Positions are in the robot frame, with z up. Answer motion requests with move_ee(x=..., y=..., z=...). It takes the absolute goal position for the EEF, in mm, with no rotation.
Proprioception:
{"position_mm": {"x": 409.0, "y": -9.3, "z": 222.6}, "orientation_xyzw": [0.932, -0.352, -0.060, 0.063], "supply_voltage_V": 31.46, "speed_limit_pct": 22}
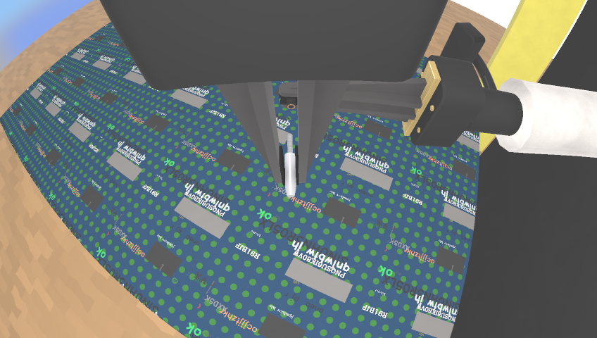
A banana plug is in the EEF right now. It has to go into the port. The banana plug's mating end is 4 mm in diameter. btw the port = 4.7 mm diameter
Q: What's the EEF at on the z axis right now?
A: 222.6
